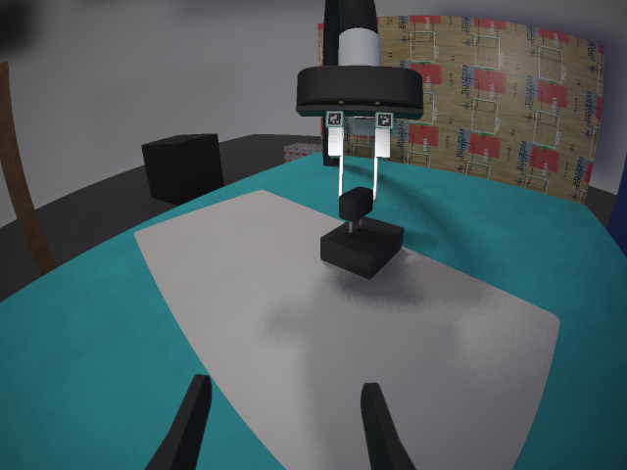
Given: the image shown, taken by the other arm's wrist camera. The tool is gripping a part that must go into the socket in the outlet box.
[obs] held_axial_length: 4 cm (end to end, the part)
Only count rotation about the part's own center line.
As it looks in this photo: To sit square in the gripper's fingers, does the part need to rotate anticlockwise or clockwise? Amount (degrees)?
anticlockwise, 29°
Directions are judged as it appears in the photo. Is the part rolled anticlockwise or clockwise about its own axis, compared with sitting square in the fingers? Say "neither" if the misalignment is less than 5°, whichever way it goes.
clockwise
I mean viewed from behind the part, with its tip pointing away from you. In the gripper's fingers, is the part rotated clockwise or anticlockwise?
clockwise
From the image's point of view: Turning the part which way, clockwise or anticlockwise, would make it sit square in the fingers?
anticlockwise
